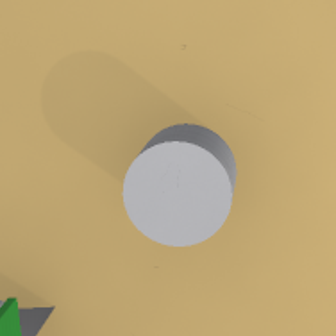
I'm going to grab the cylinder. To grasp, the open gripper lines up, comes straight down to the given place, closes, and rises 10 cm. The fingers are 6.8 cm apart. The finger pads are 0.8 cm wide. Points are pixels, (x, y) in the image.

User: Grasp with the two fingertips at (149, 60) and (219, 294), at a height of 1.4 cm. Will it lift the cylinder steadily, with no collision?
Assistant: Yes.
